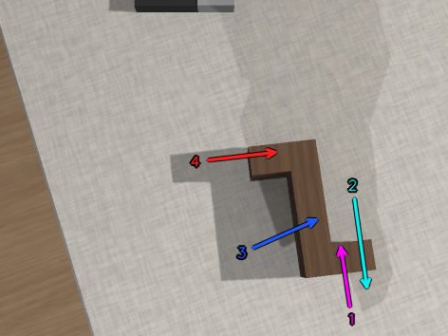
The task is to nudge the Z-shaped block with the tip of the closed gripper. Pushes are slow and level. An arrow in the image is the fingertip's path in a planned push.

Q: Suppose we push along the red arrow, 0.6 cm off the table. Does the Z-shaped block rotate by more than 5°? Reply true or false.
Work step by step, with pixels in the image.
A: The push goes from (208, 160) to (275, 152).
In the image, it goes mostly right.
The center of mass is at (307, 208).
The push's line passes above the center of mass.
Pushing right, above the center of mass, turns it clockwise.
Answer: true
